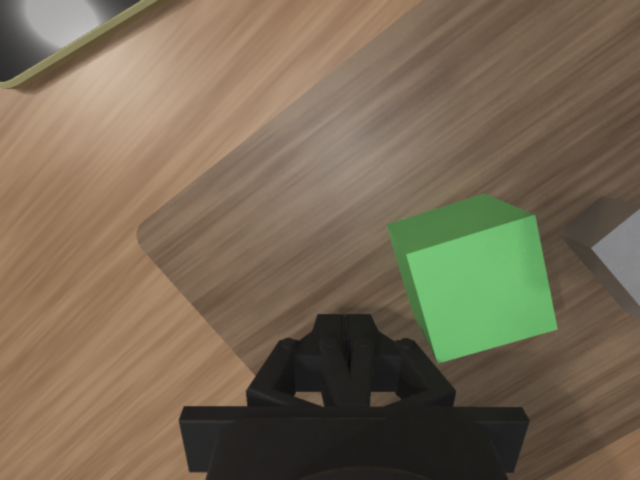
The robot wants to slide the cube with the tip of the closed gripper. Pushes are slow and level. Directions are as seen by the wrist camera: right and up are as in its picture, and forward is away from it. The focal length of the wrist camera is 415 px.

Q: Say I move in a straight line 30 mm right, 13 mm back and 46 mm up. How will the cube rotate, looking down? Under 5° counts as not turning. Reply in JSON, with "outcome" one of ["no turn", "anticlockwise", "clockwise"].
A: {"outcome": "clockwise"}

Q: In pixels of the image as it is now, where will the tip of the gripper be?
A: [423, 219]

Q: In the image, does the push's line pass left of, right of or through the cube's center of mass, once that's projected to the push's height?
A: Left of it

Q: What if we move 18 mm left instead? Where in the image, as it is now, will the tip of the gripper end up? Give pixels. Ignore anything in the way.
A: [299, 331]

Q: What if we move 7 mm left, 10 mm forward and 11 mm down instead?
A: [326, 350]
